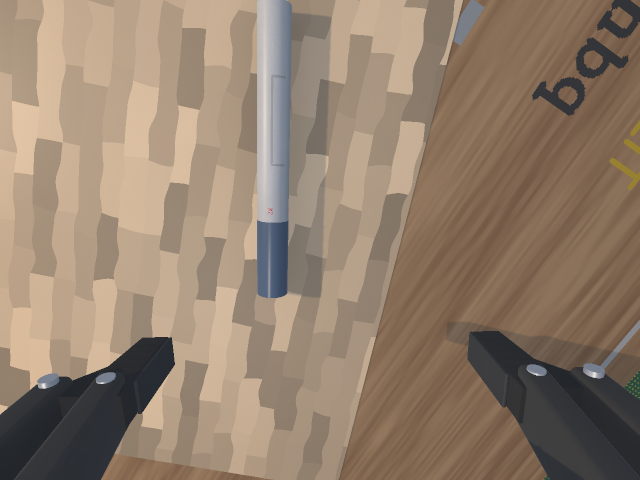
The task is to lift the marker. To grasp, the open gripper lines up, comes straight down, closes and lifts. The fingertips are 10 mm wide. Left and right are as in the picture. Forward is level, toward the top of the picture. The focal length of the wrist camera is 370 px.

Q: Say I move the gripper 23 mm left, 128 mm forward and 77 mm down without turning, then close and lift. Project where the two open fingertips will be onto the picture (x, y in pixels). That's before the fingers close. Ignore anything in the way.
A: (162, 15) and (378, 12)

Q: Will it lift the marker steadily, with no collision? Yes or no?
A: Yes
